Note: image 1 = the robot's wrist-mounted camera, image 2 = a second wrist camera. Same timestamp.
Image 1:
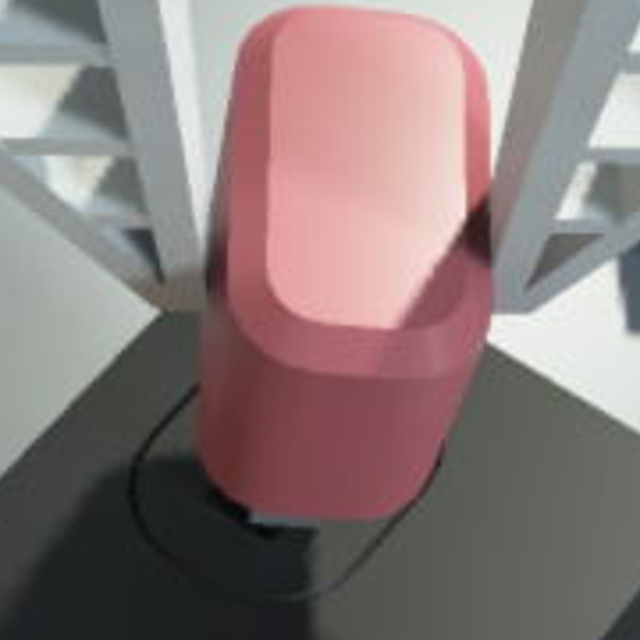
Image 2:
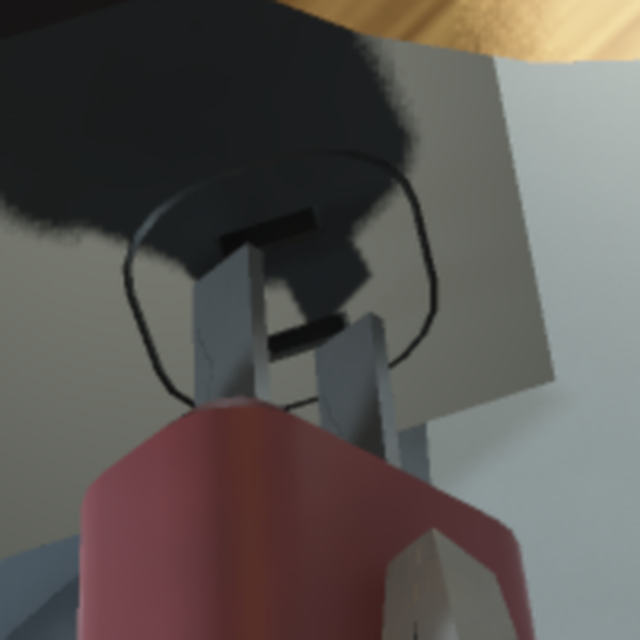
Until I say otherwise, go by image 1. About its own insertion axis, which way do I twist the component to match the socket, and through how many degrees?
Clockwise, through 36 degrees.
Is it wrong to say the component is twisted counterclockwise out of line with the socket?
No
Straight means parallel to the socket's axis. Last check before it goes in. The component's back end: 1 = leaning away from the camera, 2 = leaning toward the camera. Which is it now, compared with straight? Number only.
2
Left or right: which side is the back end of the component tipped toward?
Right
